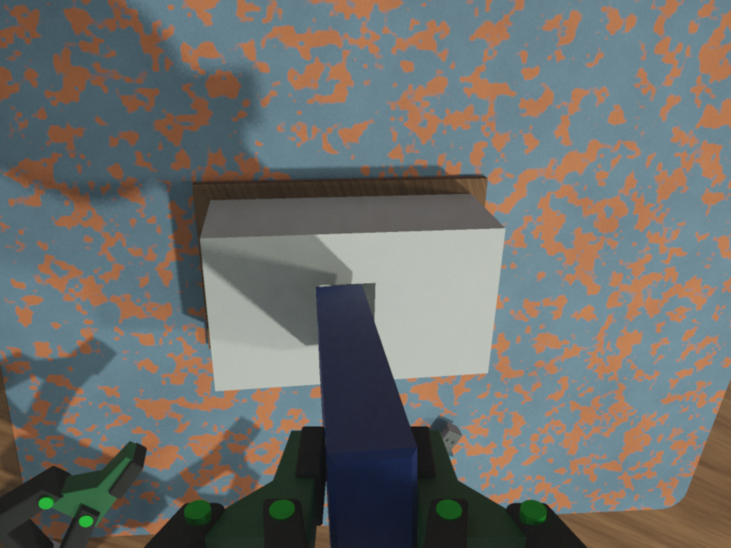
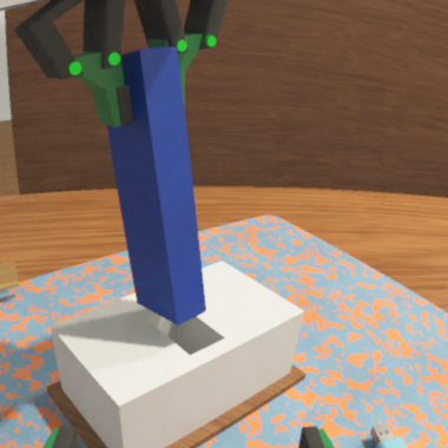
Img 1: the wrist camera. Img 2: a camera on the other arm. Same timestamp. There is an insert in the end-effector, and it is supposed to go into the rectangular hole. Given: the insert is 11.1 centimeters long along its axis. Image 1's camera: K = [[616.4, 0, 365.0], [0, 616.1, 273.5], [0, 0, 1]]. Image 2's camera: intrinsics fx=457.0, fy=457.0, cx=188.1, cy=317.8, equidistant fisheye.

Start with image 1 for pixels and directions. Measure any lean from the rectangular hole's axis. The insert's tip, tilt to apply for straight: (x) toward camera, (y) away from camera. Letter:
x

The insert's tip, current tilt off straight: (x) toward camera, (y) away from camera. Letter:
y

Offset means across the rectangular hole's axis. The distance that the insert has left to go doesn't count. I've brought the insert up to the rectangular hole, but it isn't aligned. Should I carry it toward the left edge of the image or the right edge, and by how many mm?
The right edge, 2.5 mm

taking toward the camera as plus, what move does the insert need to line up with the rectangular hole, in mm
-5.7 mm

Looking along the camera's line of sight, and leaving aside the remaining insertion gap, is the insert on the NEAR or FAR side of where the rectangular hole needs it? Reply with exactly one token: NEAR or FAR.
NEAR
